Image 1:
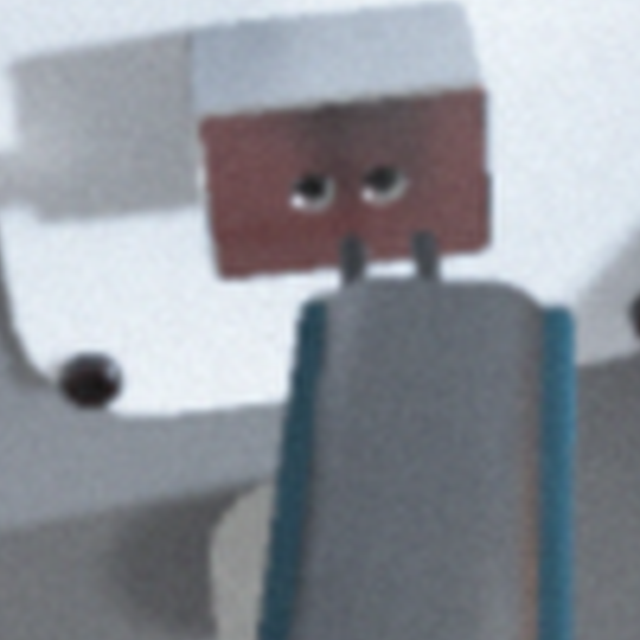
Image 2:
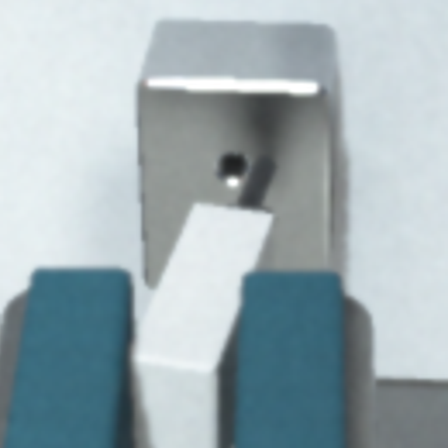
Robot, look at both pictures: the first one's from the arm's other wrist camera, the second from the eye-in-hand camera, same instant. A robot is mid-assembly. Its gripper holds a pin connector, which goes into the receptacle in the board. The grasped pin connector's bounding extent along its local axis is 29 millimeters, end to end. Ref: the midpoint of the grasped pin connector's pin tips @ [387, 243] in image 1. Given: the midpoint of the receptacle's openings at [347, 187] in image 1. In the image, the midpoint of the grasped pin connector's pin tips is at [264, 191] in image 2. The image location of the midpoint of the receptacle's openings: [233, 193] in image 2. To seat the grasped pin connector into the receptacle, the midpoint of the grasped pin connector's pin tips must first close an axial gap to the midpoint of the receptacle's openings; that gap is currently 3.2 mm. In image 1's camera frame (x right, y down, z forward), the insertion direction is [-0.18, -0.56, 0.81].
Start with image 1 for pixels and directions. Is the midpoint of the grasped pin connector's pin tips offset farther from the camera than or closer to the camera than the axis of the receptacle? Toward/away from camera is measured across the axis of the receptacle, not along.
farther
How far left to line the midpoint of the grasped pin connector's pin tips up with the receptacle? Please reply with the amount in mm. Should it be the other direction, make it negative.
+2.2
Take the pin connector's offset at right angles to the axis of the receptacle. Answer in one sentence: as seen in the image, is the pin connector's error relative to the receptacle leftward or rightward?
Its error is rightward.
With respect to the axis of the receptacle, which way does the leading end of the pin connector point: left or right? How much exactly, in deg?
right, 2°
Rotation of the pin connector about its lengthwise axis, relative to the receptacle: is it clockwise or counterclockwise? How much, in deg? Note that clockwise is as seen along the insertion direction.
clockwise, 1°
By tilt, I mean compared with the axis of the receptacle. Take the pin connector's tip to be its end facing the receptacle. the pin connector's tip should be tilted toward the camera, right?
yes
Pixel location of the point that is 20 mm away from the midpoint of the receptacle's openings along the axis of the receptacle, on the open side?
[377, 373]
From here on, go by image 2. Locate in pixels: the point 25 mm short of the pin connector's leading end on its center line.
[185, 392]
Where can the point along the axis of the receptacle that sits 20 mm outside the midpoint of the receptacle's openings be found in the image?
[206, 338]
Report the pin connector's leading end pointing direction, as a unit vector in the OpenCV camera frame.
[0.20, -0.49, 0.85]
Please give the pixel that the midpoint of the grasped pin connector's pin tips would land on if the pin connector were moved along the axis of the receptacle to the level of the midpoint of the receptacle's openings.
[268, 170]
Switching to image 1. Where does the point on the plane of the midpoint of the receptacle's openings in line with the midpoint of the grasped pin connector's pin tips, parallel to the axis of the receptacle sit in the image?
[382, 215]
